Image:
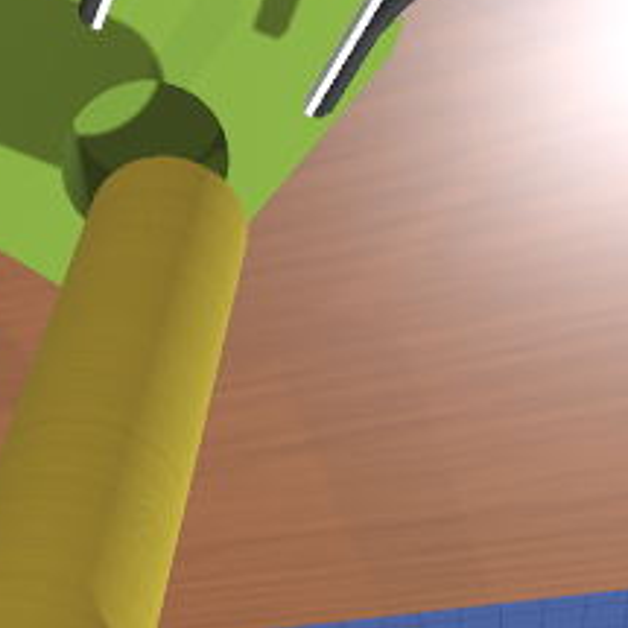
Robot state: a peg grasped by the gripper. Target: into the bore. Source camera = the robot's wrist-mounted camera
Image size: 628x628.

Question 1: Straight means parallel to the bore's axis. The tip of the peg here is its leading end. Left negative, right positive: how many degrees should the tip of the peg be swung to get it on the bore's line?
-9°
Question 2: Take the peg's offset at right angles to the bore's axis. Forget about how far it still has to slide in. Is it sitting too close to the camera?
Yes
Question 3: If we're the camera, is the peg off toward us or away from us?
toward us
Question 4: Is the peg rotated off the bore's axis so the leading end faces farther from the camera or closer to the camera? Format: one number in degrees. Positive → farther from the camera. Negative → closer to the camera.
-6
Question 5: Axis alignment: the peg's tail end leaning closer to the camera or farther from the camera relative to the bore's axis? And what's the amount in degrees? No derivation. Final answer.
6 degrees farther
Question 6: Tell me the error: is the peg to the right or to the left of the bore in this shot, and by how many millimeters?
To the right, 5.7 millimeters
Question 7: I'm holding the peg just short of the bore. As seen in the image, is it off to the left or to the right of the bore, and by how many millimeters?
To the right, 5.7 mm
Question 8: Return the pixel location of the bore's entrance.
(144, 166)
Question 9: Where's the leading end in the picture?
(169, 224)
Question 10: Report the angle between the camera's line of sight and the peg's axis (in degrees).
36
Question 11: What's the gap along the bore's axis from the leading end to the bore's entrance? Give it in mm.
28.7 mm
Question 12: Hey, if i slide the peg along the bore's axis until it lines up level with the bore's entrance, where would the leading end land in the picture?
(170, 156)
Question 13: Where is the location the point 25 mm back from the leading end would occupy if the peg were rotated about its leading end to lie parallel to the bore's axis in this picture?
(167, 294)
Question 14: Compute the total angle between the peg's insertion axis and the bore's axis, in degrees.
11
